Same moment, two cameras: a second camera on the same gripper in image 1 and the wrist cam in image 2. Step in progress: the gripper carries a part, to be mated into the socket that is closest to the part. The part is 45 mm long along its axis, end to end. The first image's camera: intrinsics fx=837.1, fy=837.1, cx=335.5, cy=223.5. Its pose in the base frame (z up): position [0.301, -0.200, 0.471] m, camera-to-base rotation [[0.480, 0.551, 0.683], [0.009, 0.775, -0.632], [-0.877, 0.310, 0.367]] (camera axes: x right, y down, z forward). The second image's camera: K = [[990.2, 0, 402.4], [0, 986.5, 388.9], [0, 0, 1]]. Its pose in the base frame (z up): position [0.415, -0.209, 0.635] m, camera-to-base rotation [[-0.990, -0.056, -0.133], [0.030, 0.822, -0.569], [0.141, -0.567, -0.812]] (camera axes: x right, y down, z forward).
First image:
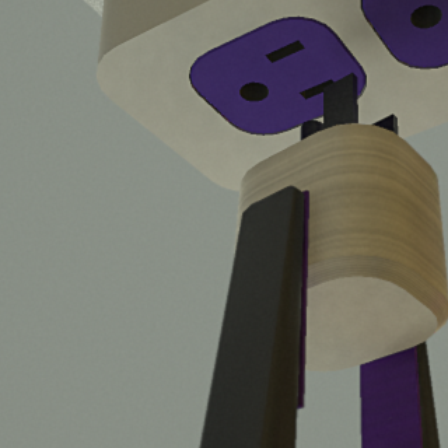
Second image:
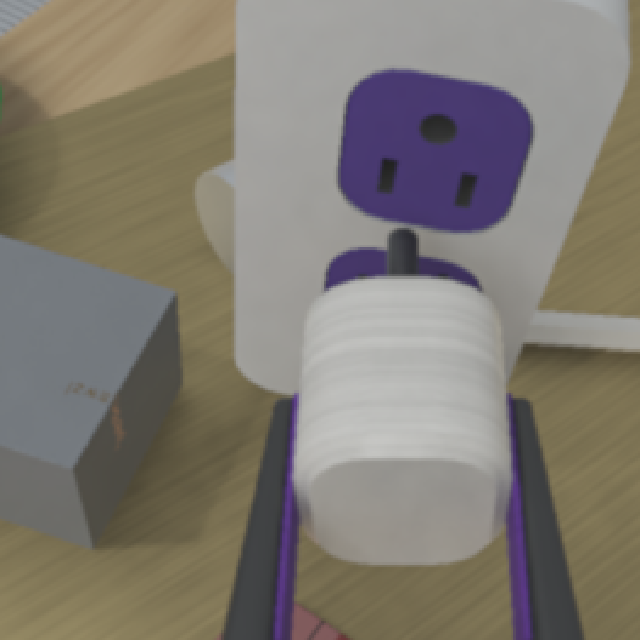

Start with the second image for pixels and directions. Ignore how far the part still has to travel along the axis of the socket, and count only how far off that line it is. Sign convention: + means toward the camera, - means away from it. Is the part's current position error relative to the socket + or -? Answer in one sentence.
The error is -.

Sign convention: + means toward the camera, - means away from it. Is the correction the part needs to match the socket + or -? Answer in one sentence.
The correction is +.

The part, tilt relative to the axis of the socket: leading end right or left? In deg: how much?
left, 6.4°

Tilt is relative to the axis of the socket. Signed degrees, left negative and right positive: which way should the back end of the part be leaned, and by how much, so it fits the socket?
-6.4°

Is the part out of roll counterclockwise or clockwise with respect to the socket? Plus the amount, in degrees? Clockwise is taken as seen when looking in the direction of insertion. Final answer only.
counterclockwise, 8.2°

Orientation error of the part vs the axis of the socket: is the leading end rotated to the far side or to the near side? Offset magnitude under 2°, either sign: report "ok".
ok
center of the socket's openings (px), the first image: (279,81)
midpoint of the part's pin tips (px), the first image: (338,113)
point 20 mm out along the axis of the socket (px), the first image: (284,163)
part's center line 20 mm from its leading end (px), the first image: (338,199)
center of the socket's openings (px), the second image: (431,159)
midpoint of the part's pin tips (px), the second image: (402,263)
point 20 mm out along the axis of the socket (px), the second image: (418,252)
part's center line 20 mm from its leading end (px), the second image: (402,364)
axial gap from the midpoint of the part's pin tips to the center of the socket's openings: 12 mm
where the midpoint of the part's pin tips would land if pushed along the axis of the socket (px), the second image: (411,208)
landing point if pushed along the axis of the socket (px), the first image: (333,63)

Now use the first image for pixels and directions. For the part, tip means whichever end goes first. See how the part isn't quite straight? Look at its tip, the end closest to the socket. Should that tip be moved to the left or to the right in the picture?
Left

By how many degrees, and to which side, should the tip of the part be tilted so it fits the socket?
4.4° to the left
